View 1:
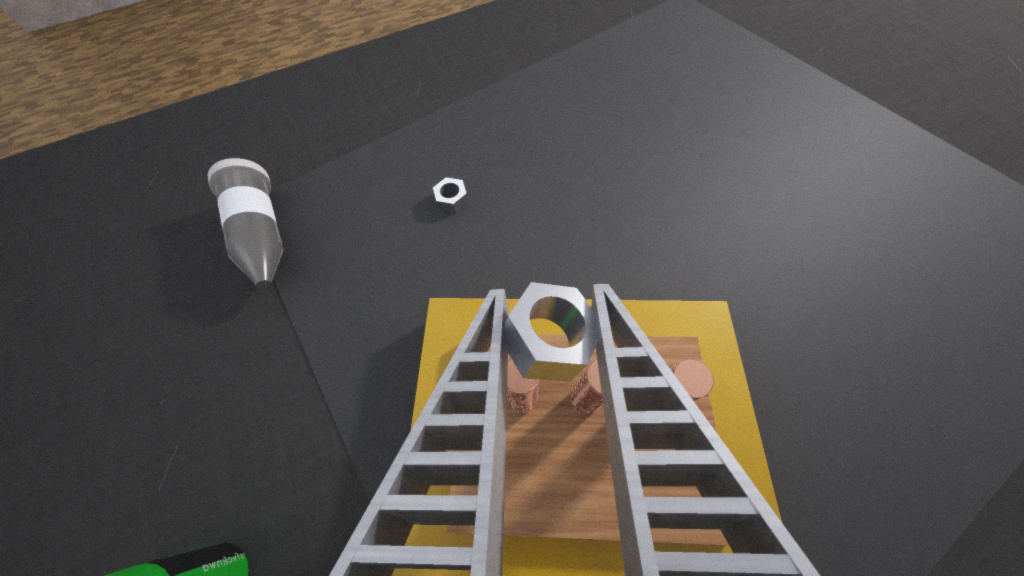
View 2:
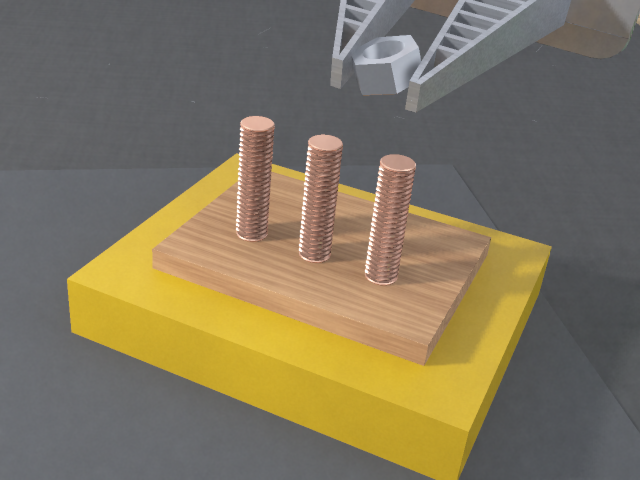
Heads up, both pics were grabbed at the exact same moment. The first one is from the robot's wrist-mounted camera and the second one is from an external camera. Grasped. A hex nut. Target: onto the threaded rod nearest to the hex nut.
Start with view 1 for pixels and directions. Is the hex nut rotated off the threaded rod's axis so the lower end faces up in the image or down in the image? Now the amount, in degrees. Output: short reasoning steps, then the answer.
Lower end at (543, 341)
10 mm back along its center line: (557, 321)
If it were straight, that would be at (545, 327)
The difference has a component of 6.9 px up in the image
At about 4.37 px/mm, that's 6.9 / 4.37 = 1.6 mm
Its top leans asin(1.6 / 10) = 9° that way, so its lower end points down in the image
=> 9° down
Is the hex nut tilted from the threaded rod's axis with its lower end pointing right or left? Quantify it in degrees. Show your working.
Lower end at (543, 341)
10 mm back along its center line: (557, 321)
If it were straight, that would be at (545, 327)
The difference has a component of 12.8 px right
At about 4.64 px/mm, that's 12.8 / 4.64 = 2.8 mm
Its top leans asin(2.8 / 10) = 16° that way, so its lower end points left
=> 16° left
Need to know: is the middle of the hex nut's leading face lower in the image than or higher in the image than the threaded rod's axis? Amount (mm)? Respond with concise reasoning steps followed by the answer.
Lower end at (543, 341), threaded rod at (520, 373)
Gap along the axis ≈ 27.0 mm
Pushed straight on, it lands at (540, 368)
Its miss has a component of 5.1 px up in the image
Scale that way ≈ 3.27 px/mm
Offset = 5.1 / 3.27 = 1.6 mm
=> 1.6 mm higher
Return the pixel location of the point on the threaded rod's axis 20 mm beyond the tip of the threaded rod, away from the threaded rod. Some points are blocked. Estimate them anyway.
(519, 356)
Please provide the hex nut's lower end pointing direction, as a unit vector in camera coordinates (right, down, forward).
[-0.24, 0.56, 0.79]
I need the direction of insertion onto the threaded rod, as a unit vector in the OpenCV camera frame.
[0.04, 0.44, 0.90]
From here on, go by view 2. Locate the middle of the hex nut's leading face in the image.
(389, 80)
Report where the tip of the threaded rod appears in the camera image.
(398, 161)
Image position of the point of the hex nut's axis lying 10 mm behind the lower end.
(383, 50)
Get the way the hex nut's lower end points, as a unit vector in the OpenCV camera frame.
[0.24, 0.81, 0.54]
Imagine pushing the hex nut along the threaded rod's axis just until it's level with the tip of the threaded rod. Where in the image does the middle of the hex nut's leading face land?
(379, 159)
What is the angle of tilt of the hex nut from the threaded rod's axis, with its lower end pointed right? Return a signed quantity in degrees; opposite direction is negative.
18
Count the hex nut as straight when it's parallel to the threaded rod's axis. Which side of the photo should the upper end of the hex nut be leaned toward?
The right.
